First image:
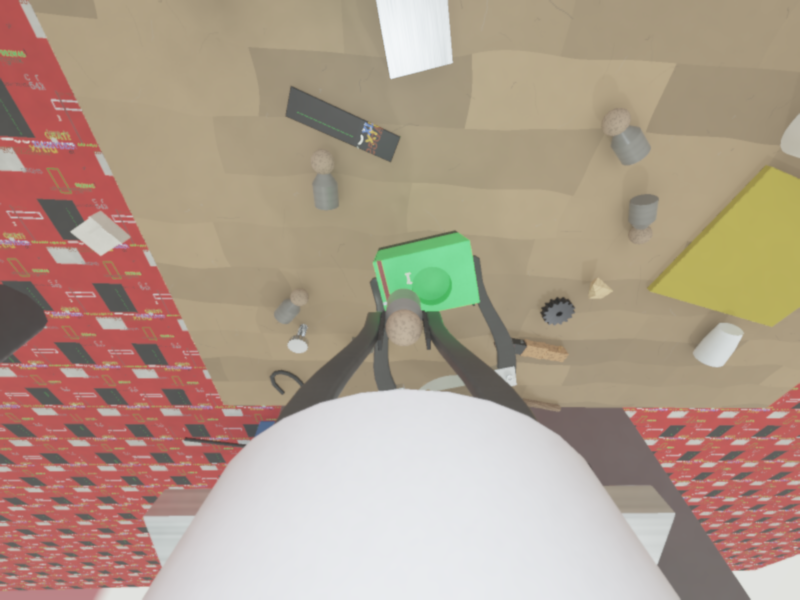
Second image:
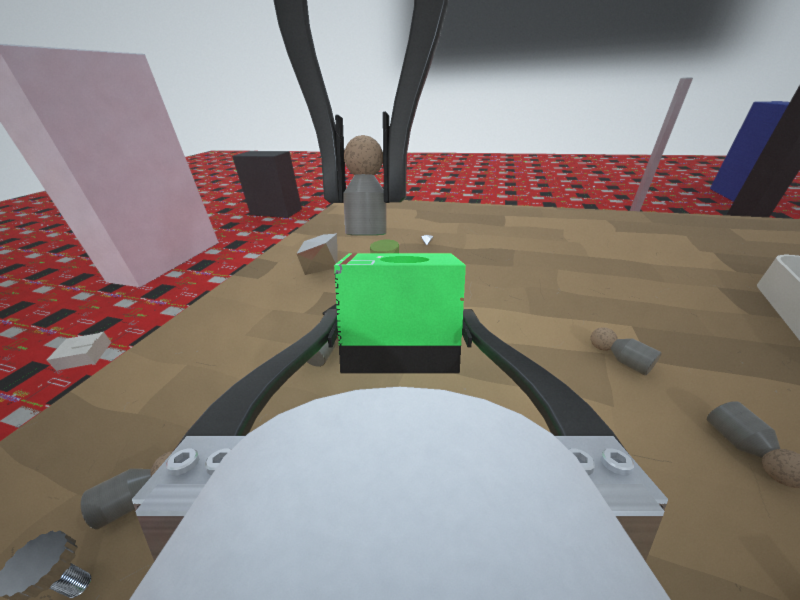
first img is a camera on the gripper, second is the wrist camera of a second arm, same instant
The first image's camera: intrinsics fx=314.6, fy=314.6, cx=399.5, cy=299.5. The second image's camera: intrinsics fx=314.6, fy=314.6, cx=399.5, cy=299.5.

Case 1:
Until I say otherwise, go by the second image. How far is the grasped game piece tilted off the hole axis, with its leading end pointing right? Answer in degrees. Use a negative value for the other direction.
0.0
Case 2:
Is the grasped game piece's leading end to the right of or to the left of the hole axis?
left
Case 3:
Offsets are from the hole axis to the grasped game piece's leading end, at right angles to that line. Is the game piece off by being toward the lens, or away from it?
Toward the lens, 2.1 mm.
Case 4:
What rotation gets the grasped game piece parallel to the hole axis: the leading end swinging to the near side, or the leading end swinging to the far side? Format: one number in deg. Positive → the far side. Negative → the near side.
0.0
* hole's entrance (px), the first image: [431, 286]
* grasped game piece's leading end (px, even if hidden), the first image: [403, 304]
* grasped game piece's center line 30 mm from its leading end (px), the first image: [403, 326]
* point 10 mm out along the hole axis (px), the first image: [433, 291]
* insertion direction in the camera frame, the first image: [0.01, -0.32, 0.95]
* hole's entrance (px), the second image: [404, 259]
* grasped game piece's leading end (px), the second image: [366, 234]
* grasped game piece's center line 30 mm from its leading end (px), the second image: [364, 161]
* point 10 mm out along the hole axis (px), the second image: [404, 237]
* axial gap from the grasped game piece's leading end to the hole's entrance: 11.6 mm
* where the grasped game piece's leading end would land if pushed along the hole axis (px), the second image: [366, 260]
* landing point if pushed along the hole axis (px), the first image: [403, 297]
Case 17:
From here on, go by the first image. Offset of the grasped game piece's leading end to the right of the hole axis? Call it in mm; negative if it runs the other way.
-17.1
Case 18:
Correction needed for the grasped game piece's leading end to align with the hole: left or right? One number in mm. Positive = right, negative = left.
17.1
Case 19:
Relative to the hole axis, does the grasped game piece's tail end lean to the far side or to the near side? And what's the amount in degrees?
0.0°
